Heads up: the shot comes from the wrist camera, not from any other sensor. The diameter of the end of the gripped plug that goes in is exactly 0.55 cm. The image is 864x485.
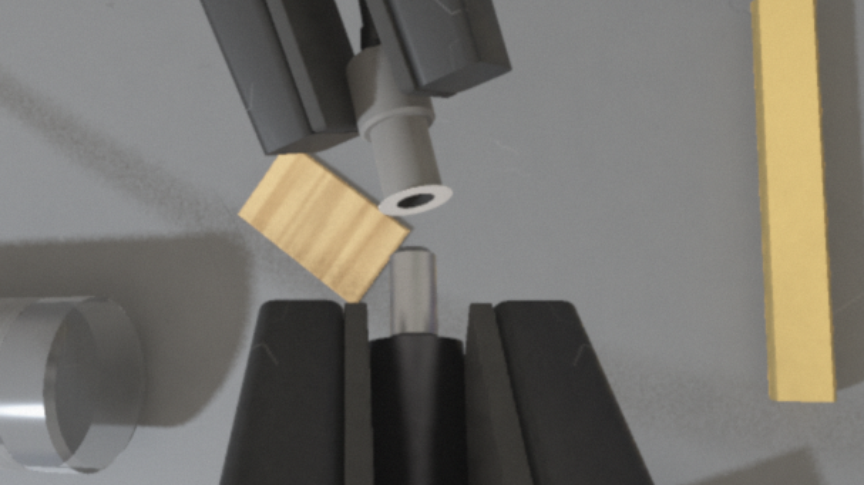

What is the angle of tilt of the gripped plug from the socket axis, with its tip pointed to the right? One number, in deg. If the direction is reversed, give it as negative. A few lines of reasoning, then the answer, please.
Tip at [412, 250]
20 mm back along its center line: [416, 423]
If it were straight, that would be at [452, 419]
The difference has a component of 36.2 px to the left
At about 9.05 px/mm, that's 36.2 / 9.05 = 4.0 mm
Its rear end leans asin(4.0 / 20) = 12° that way, so its tip points to the right
Answer: 12

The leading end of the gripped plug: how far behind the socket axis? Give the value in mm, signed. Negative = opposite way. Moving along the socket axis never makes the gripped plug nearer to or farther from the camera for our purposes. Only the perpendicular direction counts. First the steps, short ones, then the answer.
Tip at [412, 250], socket at [415, 200]
Gap along the axis ≈ 14.8 mm
Pushed straight in, it lands at [386, 137]
Its miss has a component of 67.7 px toward the viewer
Scale that way ≈ 2.7 px/mm
Offset = 67.7 / 2.7 = 25.1 mm
Answer: -25.1

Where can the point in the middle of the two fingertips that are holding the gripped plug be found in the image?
[413, 373]

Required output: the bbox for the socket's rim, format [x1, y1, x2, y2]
[396, 192, 434, 208]

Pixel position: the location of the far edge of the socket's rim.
[416, 207]

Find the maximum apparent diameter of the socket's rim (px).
39 px

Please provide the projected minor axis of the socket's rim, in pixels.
13 px

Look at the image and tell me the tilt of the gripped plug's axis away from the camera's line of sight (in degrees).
75 degrees

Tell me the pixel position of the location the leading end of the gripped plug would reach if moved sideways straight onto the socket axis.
[438, 294]
